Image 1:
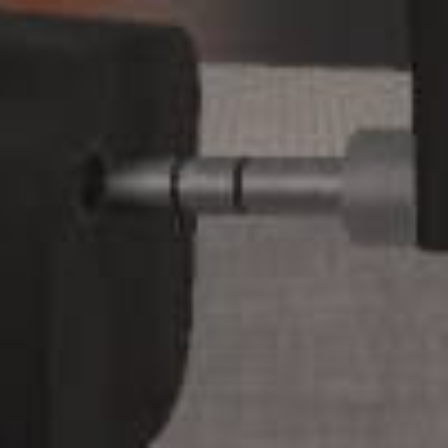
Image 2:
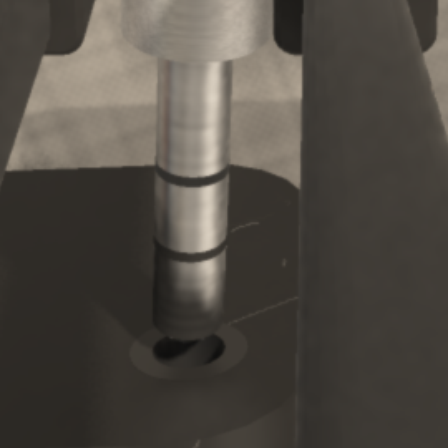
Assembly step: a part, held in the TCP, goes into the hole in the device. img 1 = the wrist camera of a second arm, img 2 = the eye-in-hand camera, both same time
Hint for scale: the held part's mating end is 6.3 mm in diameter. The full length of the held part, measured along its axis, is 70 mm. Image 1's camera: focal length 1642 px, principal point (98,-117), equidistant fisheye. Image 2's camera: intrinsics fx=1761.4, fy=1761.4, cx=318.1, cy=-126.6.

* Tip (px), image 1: (111,183)
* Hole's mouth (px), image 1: (92,182)
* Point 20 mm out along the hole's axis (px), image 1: (259,203)
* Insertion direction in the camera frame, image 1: [-0.92, -0.05, 0.39]
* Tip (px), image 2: (187,327)
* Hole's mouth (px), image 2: (188,349)
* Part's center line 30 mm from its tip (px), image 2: (196,27)
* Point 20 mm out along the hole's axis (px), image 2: (175,143)
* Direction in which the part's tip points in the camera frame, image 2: [-0.05, 0.93, 0.37]
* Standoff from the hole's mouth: 2.3 mm
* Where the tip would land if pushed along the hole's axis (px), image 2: (189,350)
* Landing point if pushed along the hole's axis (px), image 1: (92,181)
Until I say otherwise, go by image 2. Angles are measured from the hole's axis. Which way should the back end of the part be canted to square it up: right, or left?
It should be canted left.
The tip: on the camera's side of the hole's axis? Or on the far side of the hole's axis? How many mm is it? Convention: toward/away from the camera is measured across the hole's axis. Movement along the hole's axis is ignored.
Camera's side, 0.1 mm
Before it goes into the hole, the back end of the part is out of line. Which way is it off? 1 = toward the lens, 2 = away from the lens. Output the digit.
1
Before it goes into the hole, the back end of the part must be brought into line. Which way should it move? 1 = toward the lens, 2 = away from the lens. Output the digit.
2
